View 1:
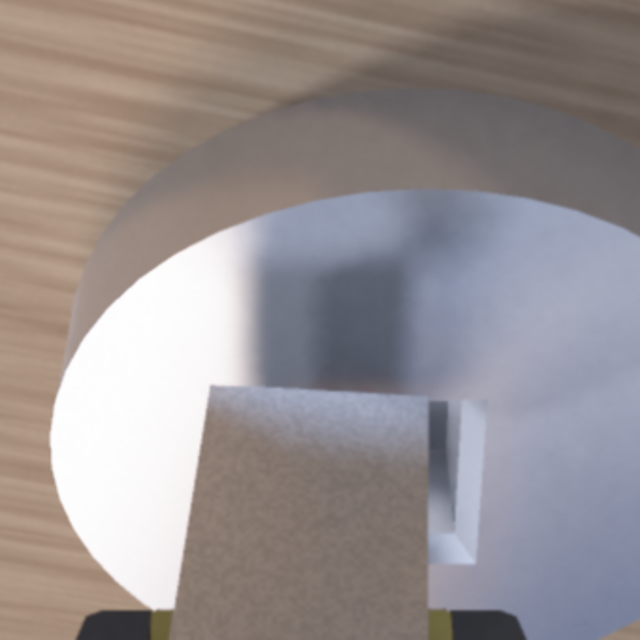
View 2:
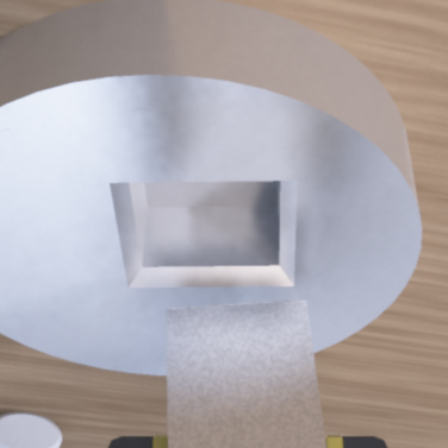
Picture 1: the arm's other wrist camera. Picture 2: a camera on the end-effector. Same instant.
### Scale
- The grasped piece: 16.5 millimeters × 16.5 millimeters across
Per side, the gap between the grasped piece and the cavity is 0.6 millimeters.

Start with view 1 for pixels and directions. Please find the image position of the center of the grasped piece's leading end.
(318, 460)
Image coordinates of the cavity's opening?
(357, 486)
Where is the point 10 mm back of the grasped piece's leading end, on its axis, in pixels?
(309, 571)
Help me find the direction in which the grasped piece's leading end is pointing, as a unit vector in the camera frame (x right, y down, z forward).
[0.07, -0.54, 0.84]
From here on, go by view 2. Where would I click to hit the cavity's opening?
(207, 237)
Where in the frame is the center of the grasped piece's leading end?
(237, 339)
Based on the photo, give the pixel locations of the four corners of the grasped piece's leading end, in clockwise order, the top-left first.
(166, 307), (306, 298), (301, 369), (173, 377)
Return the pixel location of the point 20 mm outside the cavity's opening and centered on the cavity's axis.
(201, 395)
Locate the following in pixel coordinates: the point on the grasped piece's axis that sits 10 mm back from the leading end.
(242, 417)
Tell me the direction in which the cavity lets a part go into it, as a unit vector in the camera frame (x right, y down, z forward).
[0.00, -0.67, 0.74]
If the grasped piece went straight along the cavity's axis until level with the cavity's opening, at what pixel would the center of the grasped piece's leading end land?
(237, 291)
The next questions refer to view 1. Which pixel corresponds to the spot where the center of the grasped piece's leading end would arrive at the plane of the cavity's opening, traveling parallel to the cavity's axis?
(317, 392)
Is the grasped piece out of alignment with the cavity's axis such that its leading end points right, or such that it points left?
Right
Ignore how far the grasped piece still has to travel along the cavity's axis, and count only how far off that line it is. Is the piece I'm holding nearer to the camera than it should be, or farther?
It's nearer than it should be.
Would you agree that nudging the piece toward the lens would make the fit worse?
Yes
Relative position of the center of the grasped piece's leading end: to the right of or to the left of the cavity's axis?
Left
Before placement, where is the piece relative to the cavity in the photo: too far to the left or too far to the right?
It's too far to the left.
